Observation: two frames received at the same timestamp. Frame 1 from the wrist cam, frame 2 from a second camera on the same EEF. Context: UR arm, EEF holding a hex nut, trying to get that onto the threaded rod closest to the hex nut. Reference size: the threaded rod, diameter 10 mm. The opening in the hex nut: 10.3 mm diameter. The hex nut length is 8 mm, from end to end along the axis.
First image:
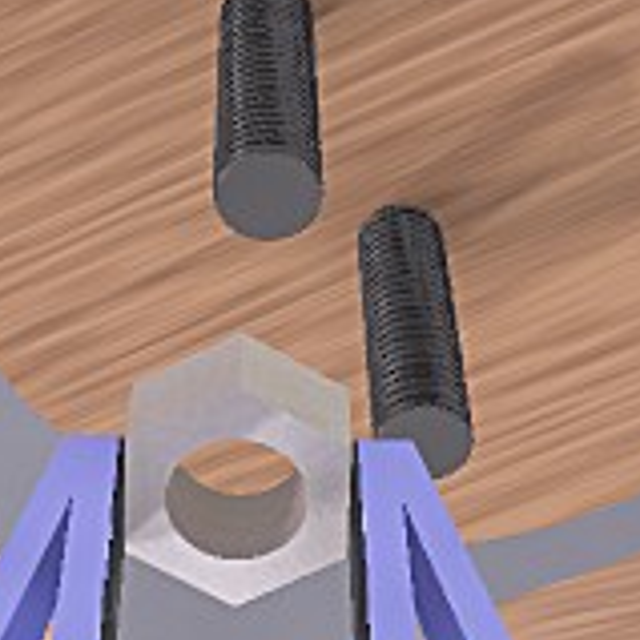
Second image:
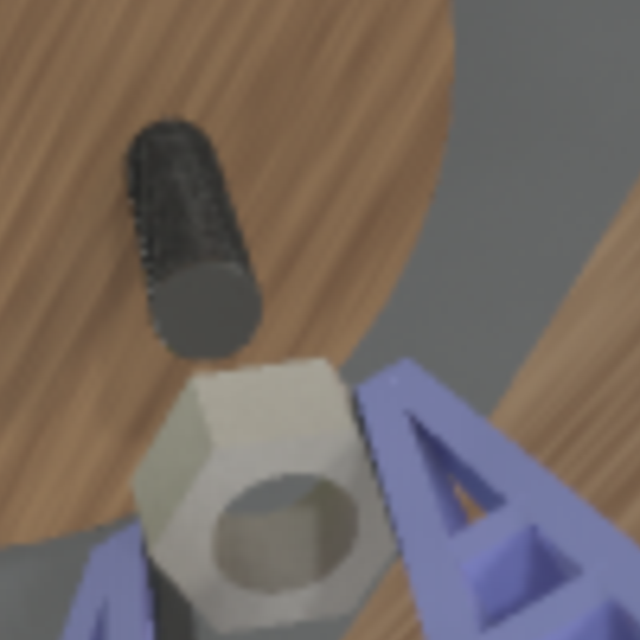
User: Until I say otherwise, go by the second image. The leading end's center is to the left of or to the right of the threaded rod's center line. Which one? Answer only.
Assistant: right

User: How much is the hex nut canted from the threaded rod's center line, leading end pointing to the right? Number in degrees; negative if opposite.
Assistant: -4

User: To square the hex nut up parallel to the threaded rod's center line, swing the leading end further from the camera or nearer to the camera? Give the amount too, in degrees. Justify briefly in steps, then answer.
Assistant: Leading end at [259, 458]
10 mm back along its center line: [290, 549]
If it were straight, that would be at [277, 536]
The difference has a component of 17.0 px further from the camera
At about 12.66 px/mm, that's 17.0 / 12.66 = 1.3 mm
Its tail end leans asin(1.3 / 10) = 7° that way, so its leading end points nearer to the camera
Answer: 7° further

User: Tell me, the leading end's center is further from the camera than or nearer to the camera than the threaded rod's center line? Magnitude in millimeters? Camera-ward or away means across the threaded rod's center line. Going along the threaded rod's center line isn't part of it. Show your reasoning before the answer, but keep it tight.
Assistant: The second image: leading end at [259, 458], threaded rod at [207, 313]
The first image: leading end at [239, 437], threaded rod at [267, 198]
Let g be the gap along the axis, d the offset away from the second image's camera, and s the offset to the right in the second image
s ≈ 1.3 mm
In the second image it looks 10.7 mm out along the axis: 0.45 g + 0.9 d - 0.01 s = 10.7
In the first image it looks 18.1 mm out along the axis: 0.54 g - 0.78 d - 0.32 s = 18.1
Solving: g = 29.9 mm, d = -3.0 mm
Answer: 3.0 mm nearer

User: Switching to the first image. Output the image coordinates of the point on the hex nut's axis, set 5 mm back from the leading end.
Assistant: [237, 473]

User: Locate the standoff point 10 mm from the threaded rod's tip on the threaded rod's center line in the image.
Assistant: [268, 262]

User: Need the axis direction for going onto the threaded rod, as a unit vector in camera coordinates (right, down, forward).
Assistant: [0.01, -0.55, 0.83]

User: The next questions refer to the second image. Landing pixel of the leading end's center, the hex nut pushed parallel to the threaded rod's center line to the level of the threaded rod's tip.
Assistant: [214, 279]

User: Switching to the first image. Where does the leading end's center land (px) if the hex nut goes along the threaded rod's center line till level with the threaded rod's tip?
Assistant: [242, 219]

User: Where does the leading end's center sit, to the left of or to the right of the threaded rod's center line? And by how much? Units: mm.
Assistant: 2.3 mm left

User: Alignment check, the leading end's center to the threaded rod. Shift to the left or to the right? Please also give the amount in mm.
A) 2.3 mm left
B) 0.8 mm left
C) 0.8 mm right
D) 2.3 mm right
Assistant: D
